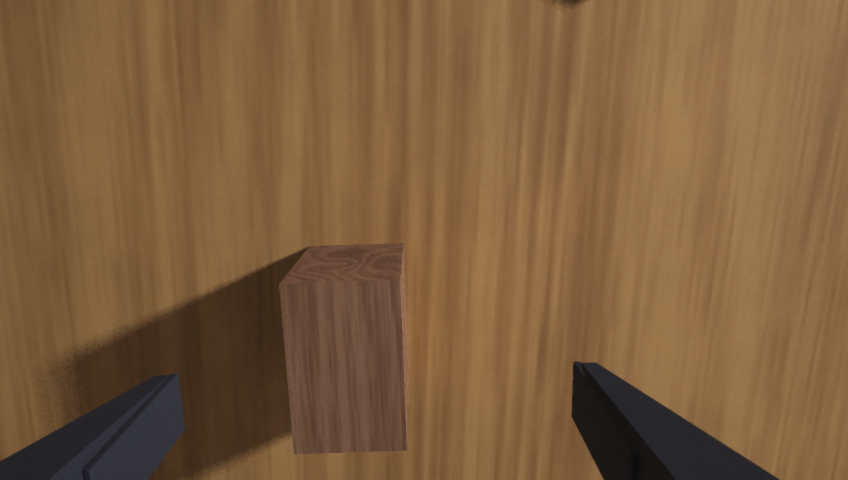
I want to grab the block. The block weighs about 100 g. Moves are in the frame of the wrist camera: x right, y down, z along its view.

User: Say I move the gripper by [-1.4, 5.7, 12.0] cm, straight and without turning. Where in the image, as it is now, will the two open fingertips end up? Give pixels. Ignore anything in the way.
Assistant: [268, 456] and [466, 450]

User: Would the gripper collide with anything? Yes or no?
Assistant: No
